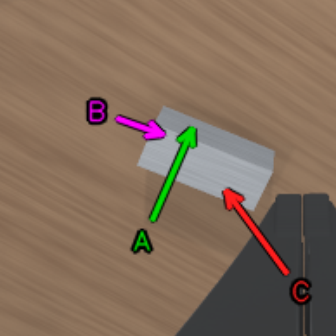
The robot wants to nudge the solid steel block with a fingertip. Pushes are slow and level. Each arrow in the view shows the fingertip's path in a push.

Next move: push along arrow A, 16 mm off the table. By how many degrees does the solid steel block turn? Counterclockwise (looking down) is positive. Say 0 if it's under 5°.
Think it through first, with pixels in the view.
The push goes from [152, 219] to [191, 129].
In the view, it goes mostly up.
The center of mass is at [208, 157]. Projected to the push's height, it's at [206, 163].
The push's line passes left of the center of mass.
Pushing up, left of the center of mass, turns it clockwise.
Answer: -50
